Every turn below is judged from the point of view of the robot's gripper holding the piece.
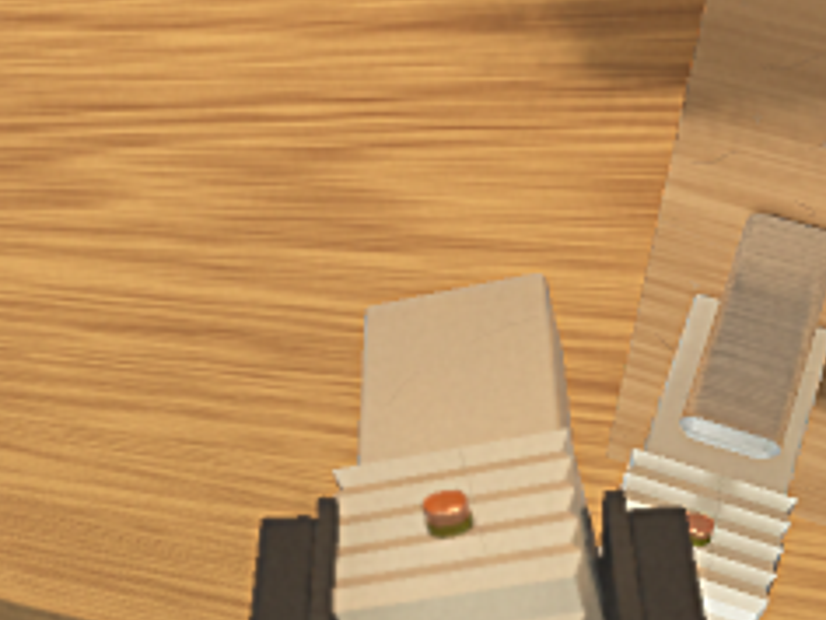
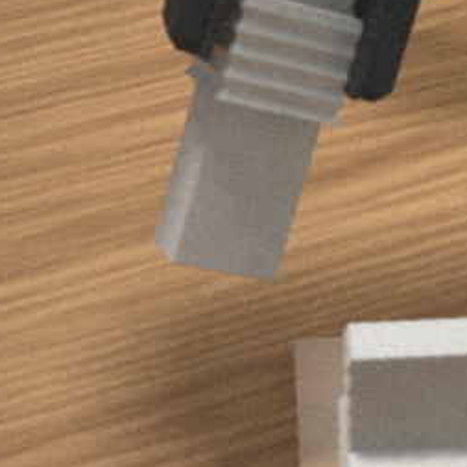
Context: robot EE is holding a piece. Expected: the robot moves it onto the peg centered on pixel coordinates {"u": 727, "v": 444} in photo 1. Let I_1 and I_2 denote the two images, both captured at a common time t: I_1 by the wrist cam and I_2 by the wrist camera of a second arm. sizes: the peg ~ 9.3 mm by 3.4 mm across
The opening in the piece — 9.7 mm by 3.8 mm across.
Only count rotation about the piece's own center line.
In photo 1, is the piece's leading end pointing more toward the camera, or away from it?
Away

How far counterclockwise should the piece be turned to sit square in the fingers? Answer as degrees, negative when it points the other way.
-11.2
